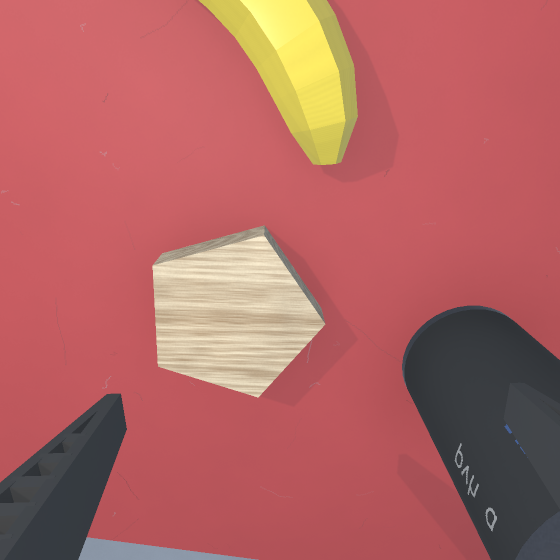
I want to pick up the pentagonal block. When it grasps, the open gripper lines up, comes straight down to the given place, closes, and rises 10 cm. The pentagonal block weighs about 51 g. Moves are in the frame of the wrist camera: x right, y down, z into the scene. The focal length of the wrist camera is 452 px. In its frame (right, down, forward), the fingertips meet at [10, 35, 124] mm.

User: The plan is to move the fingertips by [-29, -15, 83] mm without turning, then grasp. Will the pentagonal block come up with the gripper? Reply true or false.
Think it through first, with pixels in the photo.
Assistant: Open fingertips: [124, 326] and [353, 320]
Their height above the table: 22 mm
Way in: clear.
Between the pads: nothing. They close 3 mm short of it.
Answer: false
